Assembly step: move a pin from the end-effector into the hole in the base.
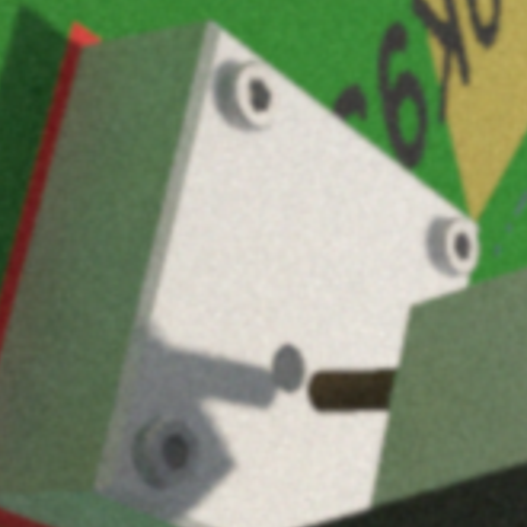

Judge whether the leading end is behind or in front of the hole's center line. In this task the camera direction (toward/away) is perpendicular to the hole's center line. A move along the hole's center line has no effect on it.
In front

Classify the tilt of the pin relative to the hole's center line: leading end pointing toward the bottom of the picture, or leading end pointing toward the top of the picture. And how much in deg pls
Up, 1 degree

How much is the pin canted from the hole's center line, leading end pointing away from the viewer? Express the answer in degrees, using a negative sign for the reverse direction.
-1

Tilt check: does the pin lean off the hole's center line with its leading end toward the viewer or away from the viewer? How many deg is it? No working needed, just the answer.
Toward, 1 degree

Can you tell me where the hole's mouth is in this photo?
(288, 368)

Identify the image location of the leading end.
(320, 391)

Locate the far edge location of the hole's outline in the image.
(305, 367)

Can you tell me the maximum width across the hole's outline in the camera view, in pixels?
50 px

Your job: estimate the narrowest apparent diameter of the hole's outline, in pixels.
34 px

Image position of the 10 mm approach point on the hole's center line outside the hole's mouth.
(367, 364)

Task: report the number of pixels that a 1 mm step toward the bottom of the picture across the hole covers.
10.1

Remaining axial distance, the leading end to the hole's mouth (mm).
4.9 mm

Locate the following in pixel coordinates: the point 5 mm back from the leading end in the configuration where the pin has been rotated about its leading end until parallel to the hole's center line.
(360, 389)

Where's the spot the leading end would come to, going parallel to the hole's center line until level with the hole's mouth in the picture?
(283, 393)
